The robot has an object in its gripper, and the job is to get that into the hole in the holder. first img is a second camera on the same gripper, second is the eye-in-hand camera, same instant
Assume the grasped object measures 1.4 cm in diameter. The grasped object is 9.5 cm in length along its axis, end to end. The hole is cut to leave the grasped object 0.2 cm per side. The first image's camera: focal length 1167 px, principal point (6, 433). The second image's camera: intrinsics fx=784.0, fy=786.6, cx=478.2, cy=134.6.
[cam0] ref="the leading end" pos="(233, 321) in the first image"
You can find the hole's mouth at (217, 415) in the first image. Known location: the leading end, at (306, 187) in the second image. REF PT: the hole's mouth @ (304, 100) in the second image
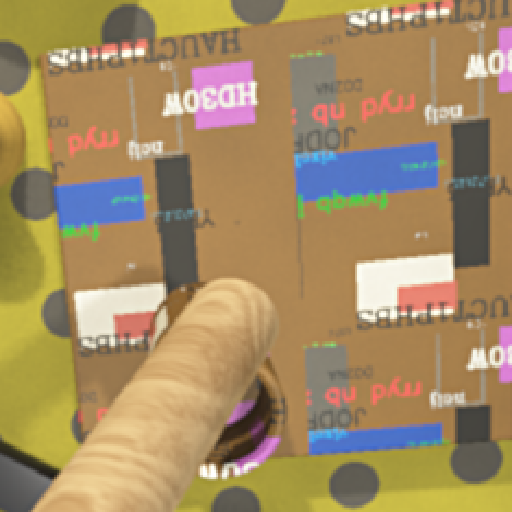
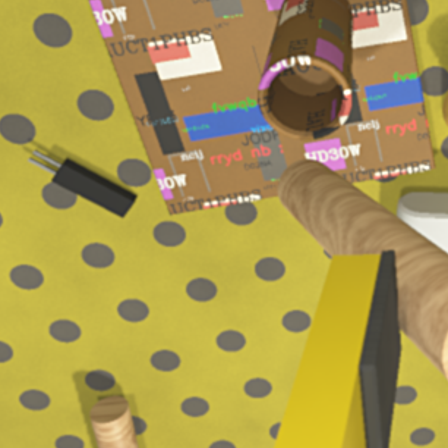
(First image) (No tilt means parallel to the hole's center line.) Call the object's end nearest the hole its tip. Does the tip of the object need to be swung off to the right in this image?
No.
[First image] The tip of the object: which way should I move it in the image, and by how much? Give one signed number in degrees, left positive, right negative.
20°
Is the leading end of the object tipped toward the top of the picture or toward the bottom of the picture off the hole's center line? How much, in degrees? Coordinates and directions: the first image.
Up, 15 degrees
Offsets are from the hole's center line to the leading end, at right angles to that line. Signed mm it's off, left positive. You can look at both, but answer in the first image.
-1 mm
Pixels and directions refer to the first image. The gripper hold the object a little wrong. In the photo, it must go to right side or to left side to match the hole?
Left side
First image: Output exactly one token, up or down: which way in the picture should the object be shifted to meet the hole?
down
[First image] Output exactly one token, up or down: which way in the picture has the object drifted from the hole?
up
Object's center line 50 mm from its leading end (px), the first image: (110, 504)
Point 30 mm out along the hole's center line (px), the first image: (229, 477)
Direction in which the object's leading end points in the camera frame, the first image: [0.44, -0.51, 0.74]
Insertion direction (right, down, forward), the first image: [0.11, -0.31, 0.95]
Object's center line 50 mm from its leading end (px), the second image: (377, 249)
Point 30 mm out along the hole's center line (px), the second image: (295, 161)
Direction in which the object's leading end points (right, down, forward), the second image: [-0.46, -0.17, 0.87]
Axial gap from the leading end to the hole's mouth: 0.011 m
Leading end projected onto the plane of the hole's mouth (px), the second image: (309, 165)
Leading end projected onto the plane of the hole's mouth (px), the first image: (228, 306)
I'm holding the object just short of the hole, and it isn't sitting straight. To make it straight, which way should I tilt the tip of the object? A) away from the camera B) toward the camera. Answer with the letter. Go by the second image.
B
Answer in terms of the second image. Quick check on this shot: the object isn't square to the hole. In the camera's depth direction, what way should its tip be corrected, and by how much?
Toward the camera, 20°
